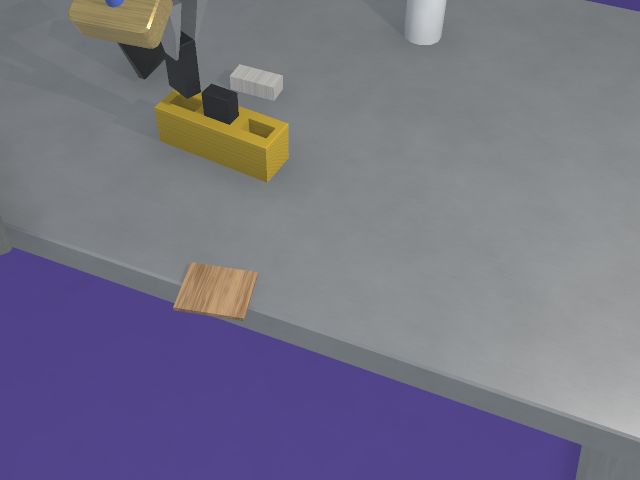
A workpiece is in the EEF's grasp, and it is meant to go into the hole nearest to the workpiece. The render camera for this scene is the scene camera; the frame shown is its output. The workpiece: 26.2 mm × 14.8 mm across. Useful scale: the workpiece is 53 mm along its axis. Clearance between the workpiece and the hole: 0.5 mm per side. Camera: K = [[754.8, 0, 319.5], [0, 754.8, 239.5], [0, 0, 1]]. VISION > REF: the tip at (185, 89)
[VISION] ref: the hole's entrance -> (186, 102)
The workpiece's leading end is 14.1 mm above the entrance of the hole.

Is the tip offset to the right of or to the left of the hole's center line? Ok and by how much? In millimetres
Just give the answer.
0.0 mm

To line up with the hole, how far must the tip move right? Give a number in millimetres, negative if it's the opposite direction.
0.0

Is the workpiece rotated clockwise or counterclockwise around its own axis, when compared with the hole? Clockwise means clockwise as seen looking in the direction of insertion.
Clockwise

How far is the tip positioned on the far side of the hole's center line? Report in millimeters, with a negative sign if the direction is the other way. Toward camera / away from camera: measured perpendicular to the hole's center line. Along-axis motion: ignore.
0.0

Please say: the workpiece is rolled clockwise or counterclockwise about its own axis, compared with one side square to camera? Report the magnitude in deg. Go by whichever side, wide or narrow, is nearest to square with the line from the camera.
Counterclockwise, 31°

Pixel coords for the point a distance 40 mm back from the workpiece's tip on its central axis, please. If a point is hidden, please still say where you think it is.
(179, 49)

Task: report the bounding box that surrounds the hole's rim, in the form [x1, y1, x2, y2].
[168, 93, 204, 112]

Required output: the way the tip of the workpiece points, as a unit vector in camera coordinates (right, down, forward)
[-0.02, 0.68, 0.74]

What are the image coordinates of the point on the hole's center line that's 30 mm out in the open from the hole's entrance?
(183, 73)

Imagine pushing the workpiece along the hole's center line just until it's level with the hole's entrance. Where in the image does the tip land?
(186, 102)

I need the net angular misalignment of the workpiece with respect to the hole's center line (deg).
0°
